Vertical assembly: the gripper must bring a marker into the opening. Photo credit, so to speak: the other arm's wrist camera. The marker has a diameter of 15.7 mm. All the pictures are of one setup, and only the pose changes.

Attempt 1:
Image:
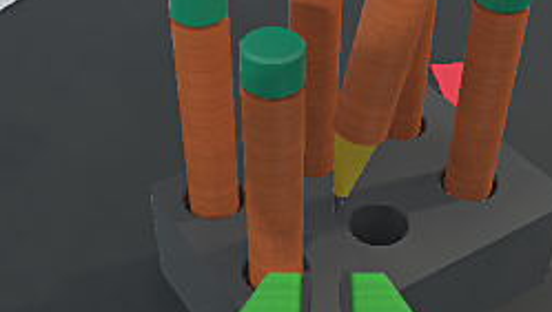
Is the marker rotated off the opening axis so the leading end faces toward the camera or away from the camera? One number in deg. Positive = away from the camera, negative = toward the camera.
-1

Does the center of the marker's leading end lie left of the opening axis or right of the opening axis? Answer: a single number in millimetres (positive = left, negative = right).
14

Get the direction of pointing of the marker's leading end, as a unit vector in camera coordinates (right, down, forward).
[-0.21, 0.73, 0.65]

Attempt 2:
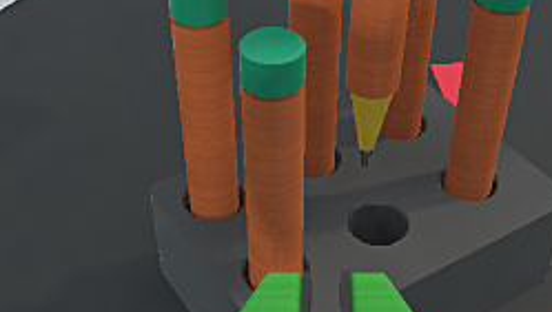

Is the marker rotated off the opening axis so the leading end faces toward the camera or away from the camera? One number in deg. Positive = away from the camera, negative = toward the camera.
2

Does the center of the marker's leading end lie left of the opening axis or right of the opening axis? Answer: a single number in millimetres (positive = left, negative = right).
6

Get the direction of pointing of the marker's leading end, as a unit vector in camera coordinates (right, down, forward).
[-0.04, 0.71, 0.70]
